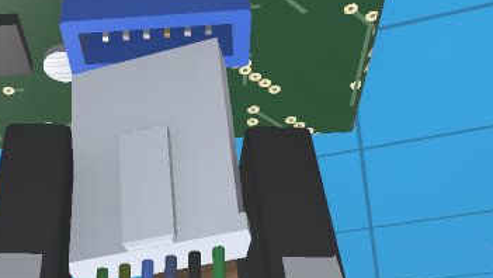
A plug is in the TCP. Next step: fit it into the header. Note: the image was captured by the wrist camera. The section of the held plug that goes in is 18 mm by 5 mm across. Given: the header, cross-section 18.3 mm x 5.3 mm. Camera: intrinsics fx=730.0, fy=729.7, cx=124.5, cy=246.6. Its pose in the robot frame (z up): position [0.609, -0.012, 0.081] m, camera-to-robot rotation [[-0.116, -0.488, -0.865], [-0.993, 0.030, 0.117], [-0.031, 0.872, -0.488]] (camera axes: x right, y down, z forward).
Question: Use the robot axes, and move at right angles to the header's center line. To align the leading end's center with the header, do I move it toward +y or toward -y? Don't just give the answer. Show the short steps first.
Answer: Move to the right ≈ 0.9 mm, along [-0.10, -1.00, 0.00]
Move further from the camera ≈ -2.2 mm, along [-1.00, 0.10, 0.00]
y: 0.9 × -1.0 + -2.2 × 0.1 = -1.1 mm
Answer: -y
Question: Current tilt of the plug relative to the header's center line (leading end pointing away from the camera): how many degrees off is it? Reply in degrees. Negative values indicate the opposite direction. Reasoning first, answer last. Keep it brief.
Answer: Leading end at [148, 68]
20 mm back along its center line: [156, 207]
If it were straight, that would be at [145, 208]
The difference has a component of 0.9 px nearer to the camera
At about 4.96 px/mm, that's 0.9 / 4.96 = 0.2 mm
Its tail end leans asin(0.2 / 20) = 1° that way, so its leading end points further from the camera
Answer: 1
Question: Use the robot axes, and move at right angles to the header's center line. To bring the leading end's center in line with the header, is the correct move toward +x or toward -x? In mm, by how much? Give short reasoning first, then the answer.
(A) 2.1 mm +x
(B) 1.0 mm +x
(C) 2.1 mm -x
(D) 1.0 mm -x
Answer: Move to the right ≈ 0.9 mm, along [-0.10, -1.00, 0.00]
Move further from the camera ≈ -2.2 mm, along [-1.00, 0.10, 0.00]
x: 0.9 × -0.1 + -2.2 × -1.0 = 2.1 mm
Answer: A
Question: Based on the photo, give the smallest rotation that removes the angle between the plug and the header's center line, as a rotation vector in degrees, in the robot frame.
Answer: [-3, 0, 0]
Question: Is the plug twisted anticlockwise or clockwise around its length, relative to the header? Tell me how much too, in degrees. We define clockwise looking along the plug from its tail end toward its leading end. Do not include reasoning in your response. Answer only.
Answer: 12° anticlockwise
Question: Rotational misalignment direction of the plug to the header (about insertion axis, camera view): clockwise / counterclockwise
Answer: counterclockwise
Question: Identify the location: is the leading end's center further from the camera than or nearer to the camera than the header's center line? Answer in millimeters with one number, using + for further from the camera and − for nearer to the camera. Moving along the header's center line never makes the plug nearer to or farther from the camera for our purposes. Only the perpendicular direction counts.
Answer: 2.2
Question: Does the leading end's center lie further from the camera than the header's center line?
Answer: Yes
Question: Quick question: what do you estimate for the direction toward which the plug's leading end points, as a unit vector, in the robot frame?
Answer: [0.00, 0.06, -1.00]
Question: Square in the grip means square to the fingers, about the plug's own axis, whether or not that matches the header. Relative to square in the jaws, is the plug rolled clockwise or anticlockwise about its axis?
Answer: Anticlockwise
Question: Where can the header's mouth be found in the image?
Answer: [156, 44]
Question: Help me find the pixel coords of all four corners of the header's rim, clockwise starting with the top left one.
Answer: [77, 33], [233, 23], [233, 55], [85, 64]
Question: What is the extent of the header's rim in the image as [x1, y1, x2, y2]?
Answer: [77, 23, 233, 64]
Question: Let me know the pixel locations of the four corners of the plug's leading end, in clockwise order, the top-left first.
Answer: [71, 73], [216, 35], [225, 64], [86, 99]
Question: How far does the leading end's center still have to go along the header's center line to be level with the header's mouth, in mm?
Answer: 1.8 mm
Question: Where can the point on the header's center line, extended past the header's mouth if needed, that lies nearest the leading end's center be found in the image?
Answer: [156, 55]
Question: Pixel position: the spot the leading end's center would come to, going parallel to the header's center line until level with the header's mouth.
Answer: [148, 58]
